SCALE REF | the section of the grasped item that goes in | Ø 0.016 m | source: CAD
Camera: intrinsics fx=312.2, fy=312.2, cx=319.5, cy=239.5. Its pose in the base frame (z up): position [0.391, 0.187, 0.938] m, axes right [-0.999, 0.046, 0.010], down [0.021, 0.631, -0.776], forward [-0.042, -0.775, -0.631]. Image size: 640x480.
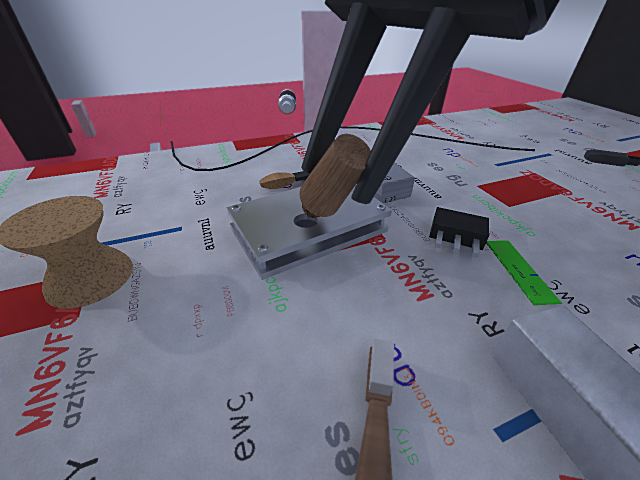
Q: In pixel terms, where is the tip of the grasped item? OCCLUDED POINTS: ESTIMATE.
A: (312, 208)
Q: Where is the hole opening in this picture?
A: (305, 220)
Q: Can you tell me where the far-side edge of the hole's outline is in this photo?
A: (305, 213)
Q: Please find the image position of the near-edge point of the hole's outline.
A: (305, 227)
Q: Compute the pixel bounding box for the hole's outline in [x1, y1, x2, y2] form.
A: [293, 213, 318, 227]
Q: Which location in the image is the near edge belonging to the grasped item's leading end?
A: (311, 217)
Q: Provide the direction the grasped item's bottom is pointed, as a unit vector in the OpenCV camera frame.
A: [-0.37, 0.40, 0.84]
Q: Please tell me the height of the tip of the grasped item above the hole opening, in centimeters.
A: 0.7 cm
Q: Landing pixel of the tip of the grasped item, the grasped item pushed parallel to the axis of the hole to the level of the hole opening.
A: (312, 216)
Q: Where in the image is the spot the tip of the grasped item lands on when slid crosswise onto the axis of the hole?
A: (305, 212)
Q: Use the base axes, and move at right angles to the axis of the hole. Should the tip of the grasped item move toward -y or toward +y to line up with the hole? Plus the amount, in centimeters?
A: +y, 0.4 cm
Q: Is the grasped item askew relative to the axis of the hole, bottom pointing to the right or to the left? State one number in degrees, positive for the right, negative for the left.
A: -20
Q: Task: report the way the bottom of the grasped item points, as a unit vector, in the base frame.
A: [0.34, -0.42, -0.84]
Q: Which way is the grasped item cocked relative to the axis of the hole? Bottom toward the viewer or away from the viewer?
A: Away
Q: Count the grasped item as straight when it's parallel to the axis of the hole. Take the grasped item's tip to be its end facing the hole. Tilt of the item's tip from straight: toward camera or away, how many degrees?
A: Away, 26°
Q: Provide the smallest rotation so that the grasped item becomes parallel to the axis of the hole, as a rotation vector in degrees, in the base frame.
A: [25, 20, 0]
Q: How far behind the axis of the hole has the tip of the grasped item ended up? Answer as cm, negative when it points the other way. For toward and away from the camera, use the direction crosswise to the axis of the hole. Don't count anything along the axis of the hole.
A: 0.4
